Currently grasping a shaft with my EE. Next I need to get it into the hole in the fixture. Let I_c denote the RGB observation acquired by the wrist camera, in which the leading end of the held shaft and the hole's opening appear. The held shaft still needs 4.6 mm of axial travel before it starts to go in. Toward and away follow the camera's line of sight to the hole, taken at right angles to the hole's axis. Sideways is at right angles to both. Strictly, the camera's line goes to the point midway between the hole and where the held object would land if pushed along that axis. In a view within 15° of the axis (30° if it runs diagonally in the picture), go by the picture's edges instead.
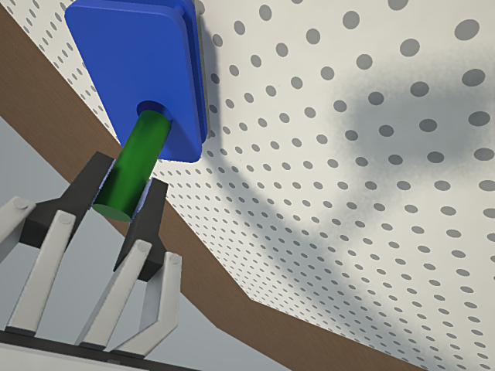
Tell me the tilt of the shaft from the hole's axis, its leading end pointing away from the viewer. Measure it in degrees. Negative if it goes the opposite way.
-8

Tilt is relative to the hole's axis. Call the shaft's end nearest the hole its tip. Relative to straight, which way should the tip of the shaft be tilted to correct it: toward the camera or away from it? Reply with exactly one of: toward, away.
away
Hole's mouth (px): (154, 115)
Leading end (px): (156, 121)
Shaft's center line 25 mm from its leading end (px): (139, 154)
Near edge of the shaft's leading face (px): (160, 113)
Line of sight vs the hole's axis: 46°
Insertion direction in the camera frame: [0.13, -0.80, 0.59]
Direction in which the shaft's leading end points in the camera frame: [0.21, -0.85, 0.48]
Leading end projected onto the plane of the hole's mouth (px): (158, 116)
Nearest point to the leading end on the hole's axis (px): (152, 120)
